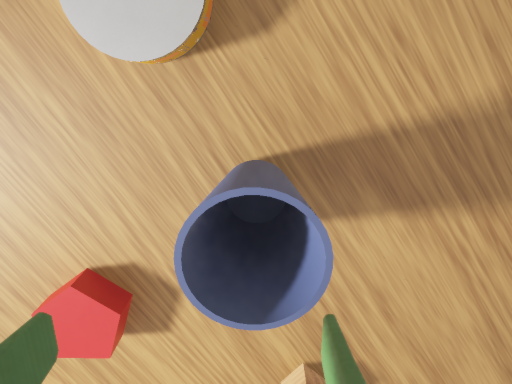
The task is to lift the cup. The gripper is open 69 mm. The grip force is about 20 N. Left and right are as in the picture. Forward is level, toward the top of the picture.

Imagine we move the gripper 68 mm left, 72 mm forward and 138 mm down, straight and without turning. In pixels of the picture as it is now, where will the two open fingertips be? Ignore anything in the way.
(50, 64) and (170, 63)

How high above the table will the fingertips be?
43 mm

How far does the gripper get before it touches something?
All the way

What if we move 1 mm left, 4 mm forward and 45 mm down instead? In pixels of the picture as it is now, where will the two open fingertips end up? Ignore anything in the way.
(118, 244) and (301, 244)
